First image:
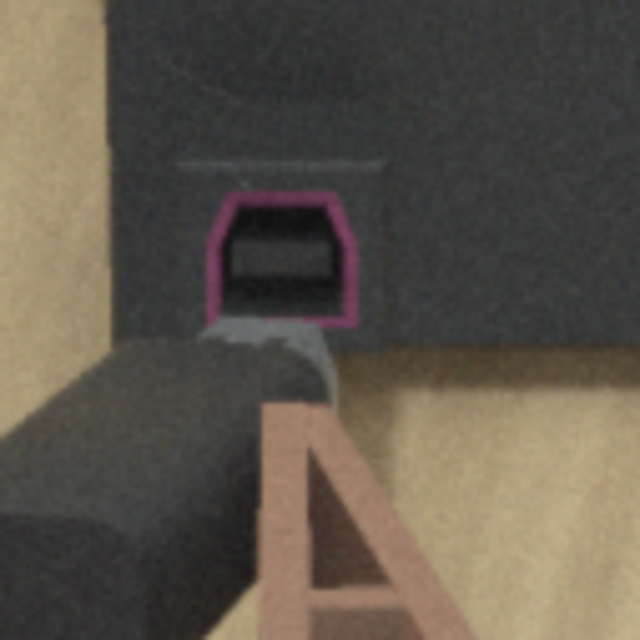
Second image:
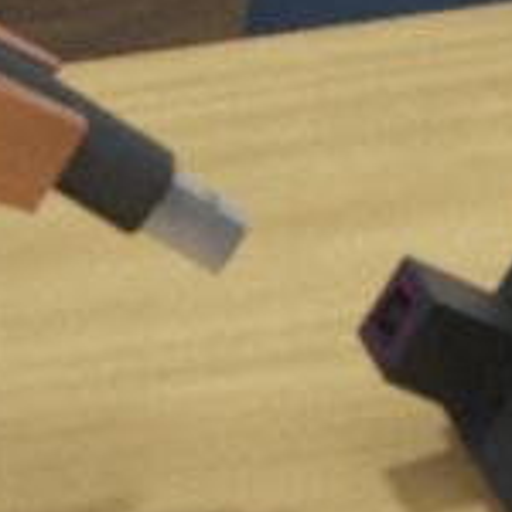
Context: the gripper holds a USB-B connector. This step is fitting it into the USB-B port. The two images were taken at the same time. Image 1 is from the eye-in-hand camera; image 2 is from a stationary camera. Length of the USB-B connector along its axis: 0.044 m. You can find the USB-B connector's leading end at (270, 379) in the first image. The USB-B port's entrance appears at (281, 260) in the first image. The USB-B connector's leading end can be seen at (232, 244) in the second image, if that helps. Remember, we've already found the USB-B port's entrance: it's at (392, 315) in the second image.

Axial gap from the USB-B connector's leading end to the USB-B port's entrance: 25 mm
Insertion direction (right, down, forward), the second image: [0.77, 0.43, 0.47]
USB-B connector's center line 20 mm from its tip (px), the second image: (100, 162)
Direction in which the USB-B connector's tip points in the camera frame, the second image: [0.79, 0.55, 0.25]
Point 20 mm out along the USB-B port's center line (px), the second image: (265, 261)
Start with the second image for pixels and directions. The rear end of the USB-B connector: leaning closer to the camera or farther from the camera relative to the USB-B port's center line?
Farther
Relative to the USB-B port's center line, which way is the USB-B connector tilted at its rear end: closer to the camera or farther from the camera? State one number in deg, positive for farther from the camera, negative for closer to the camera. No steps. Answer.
12
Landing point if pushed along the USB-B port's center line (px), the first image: (272, 259)
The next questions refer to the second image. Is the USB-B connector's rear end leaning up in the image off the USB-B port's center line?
Yes
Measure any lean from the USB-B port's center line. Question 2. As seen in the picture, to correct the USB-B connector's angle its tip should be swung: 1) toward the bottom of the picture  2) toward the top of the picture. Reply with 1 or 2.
2
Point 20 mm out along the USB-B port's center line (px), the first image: (281, 355)
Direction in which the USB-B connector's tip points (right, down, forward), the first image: [0.22, -0.26, 0.94]
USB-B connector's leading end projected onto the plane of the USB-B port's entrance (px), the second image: (391, 313)
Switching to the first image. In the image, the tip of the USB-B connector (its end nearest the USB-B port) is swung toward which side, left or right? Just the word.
right
